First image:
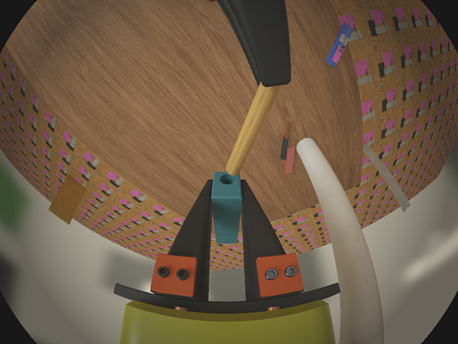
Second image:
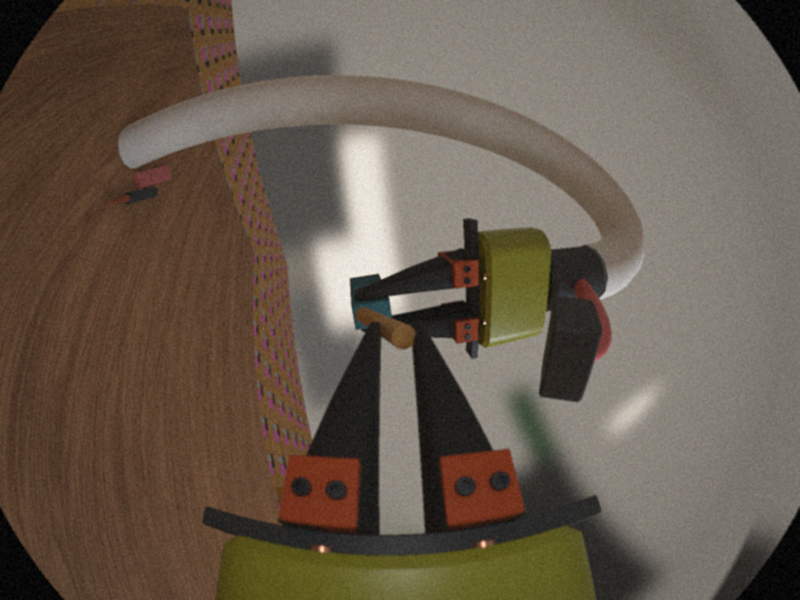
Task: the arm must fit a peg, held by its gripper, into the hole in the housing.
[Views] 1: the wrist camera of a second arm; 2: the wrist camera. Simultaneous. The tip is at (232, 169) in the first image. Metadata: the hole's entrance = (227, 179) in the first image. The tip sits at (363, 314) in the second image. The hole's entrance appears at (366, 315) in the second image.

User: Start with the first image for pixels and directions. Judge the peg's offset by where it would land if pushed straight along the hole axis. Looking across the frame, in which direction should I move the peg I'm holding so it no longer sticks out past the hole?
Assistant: To the left.

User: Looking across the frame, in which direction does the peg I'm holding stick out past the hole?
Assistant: To the right.

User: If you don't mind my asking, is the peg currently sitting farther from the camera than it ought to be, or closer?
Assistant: farther

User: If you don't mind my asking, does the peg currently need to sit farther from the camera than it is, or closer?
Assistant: closer

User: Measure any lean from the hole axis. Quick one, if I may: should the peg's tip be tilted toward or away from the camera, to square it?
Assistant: Toward

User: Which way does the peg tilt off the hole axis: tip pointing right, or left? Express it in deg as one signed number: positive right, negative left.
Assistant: -15

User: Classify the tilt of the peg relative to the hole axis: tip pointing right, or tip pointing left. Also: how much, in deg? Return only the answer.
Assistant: 15° left

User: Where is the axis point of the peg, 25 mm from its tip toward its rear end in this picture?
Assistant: (245, 141)

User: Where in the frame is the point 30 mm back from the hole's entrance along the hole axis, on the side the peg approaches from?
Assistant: (227, 139)

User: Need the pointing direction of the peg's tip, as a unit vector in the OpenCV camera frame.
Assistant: [-0.27, 0.62, 0.74]

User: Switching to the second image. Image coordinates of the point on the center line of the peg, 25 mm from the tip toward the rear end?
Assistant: (372, 320)

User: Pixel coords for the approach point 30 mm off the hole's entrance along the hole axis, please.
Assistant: (370, 336)

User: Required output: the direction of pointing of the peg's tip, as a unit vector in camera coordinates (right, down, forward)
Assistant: [-0.33, -0.06, 0.94]

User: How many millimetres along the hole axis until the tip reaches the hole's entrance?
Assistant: 7 mm

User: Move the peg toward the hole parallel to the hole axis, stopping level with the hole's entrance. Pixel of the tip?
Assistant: (362, 310)

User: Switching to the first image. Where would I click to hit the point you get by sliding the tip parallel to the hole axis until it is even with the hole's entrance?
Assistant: (232, 177)

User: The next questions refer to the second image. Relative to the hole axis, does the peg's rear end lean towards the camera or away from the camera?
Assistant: Towards

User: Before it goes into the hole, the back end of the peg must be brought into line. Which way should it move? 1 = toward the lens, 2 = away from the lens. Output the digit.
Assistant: 2

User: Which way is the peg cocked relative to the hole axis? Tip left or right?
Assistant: Left

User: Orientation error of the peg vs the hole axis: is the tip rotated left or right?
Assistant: Left

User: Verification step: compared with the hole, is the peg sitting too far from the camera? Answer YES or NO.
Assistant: NO
